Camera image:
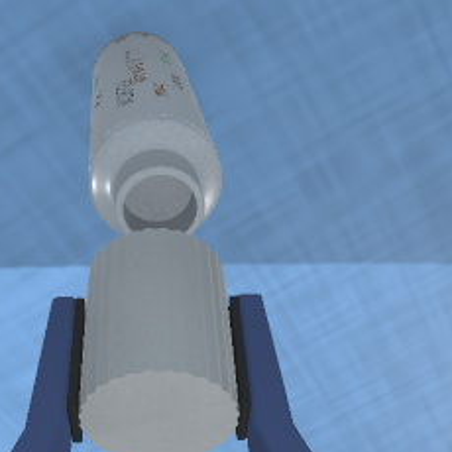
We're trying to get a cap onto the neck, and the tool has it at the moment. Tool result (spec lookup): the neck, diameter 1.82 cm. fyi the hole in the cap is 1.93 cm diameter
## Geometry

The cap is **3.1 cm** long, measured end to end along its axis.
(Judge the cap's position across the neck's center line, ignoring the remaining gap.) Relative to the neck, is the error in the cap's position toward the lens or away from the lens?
Away from the lens
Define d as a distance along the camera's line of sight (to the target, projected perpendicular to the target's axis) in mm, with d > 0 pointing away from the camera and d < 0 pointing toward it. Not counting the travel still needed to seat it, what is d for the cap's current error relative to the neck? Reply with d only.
4
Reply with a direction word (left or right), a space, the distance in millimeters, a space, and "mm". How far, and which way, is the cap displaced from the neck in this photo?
left 3 mm
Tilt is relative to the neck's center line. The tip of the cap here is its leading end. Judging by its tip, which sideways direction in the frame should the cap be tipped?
Left
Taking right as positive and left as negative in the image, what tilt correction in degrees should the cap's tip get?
-4.4°
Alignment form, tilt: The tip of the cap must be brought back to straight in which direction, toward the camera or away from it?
The tip must be brought back 12.1° away from the camera.
